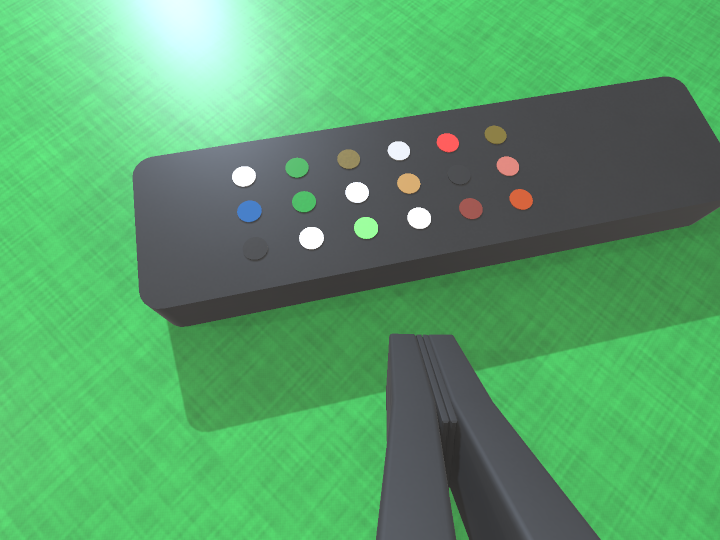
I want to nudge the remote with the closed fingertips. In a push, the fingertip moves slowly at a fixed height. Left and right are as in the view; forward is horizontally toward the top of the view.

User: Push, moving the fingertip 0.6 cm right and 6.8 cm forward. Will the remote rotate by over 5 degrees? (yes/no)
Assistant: yes
